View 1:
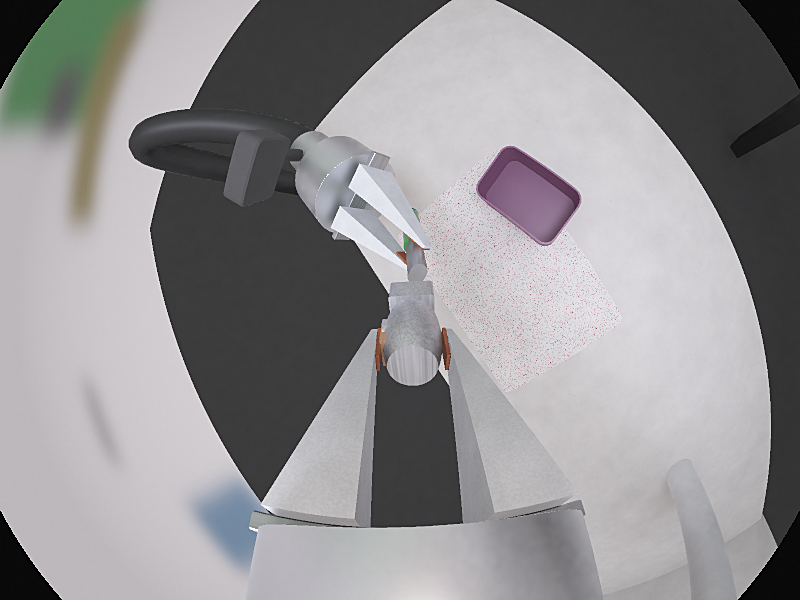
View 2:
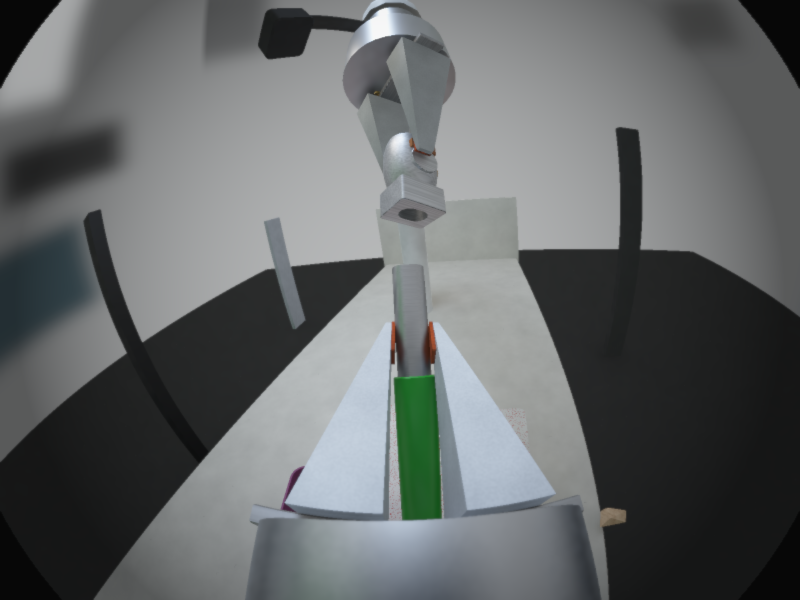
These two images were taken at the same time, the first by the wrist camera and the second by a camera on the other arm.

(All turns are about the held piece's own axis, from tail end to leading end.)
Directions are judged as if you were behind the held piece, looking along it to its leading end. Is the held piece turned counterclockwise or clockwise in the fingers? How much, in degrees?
counterclockwise, 4.4°

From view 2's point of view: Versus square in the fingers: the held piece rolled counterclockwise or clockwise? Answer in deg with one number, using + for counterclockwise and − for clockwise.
-4.4
